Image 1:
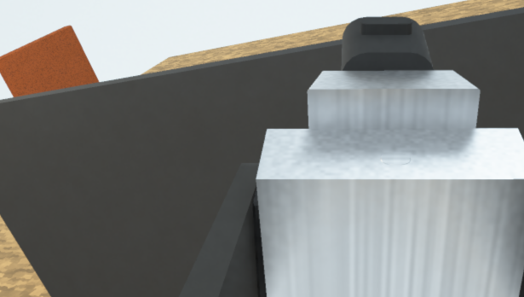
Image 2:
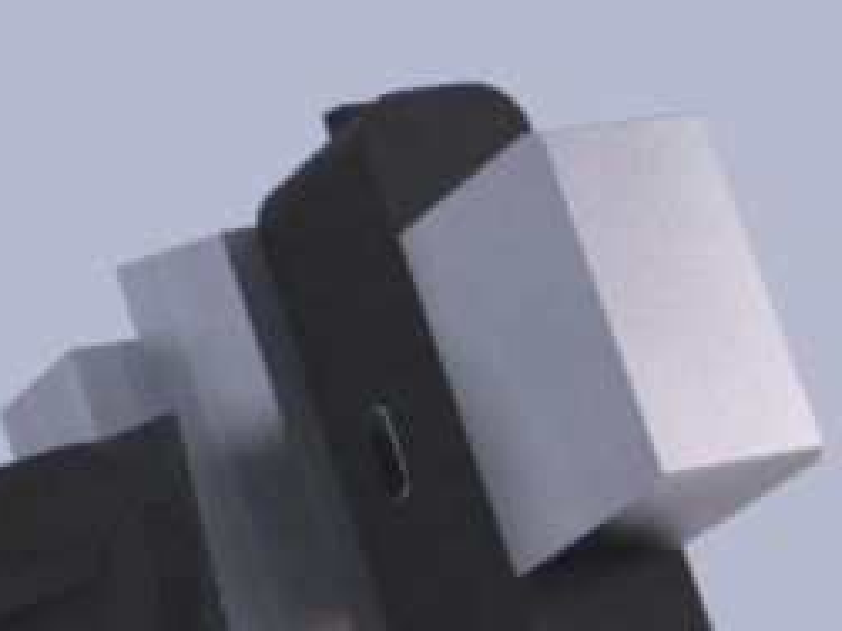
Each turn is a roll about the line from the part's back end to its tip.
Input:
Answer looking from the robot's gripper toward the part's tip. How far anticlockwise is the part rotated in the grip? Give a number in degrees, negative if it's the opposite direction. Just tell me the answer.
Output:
0
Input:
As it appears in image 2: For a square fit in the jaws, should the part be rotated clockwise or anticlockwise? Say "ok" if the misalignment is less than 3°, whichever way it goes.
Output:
ok
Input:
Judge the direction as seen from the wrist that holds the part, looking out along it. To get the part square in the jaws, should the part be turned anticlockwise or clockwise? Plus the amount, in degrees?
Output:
0°
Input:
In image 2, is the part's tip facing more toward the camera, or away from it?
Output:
Toward
